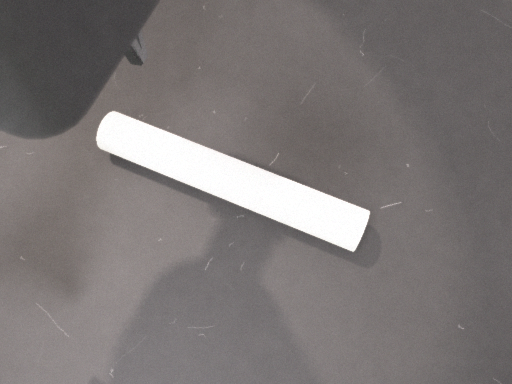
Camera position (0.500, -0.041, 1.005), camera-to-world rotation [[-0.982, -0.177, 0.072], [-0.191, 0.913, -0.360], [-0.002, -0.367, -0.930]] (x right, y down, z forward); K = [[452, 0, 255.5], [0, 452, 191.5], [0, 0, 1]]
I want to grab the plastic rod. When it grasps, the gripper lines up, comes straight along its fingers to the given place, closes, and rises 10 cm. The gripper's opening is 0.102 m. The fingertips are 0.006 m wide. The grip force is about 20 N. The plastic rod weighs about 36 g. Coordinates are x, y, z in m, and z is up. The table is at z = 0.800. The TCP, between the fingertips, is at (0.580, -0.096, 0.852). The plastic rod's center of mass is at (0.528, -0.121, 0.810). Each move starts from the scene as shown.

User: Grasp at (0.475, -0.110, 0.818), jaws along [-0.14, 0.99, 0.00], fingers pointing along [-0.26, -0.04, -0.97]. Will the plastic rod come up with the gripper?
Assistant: No

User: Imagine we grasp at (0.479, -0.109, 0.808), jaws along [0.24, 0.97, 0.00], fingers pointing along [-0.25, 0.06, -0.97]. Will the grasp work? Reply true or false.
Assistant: true

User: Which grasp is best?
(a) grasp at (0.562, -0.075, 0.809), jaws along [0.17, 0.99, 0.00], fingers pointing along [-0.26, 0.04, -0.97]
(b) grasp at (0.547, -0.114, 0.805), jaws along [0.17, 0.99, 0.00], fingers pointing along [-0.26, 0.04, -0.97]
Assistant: (b)

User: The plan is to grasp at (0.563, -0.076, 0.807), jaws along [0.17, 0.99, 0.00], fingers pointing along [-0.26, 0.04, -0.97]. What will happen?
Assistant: A finger hits the plastic rod on the way in.

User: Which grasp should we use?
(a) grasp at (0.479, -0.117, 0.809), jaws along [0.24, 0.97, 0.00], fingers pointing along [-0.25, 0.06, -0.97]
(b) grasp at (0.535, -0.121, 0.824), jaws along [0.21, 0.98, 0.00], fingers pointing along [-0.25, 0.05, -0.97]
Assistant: (a)

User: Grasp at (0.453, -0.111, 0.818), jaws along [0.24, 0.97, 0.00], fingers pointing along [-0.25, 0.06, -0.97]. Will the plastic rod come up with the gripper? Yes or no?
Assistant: No

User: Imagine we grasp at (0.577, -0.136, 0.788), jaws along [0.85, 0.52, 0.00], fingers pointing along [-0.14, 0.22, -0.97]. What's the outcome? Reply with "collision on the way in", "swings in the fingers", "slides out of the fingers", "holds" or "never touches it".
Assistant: collision on the way in
